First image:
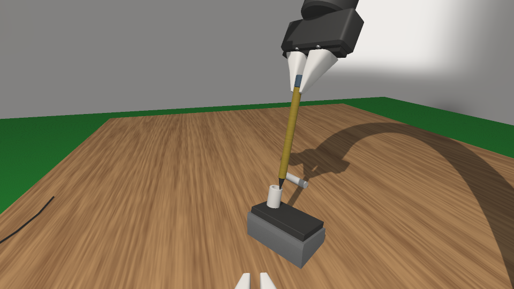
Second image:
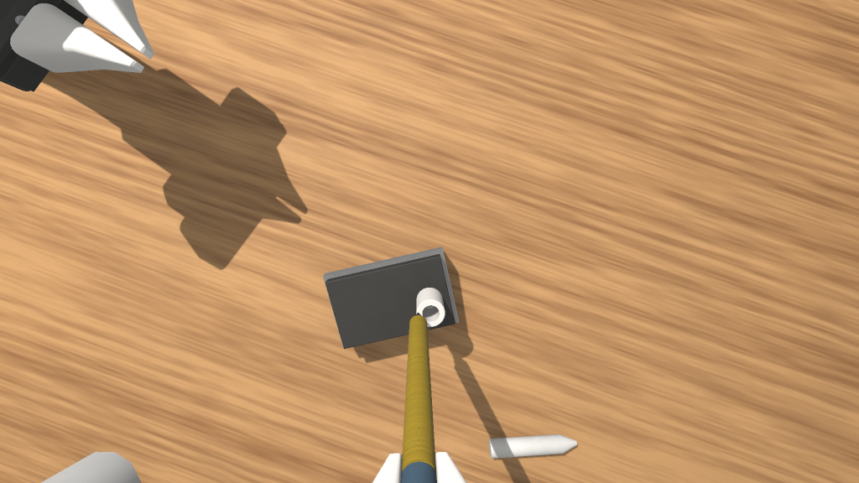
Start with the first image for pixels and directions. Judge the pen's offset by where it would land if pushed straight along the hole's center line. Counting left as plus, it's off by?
-5.2 mm
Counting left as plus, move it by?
5.2 mm
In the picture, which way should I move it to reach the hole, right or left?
left
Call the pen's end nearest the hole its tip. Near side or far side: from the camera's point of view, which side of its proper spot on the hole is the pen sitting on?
Near side
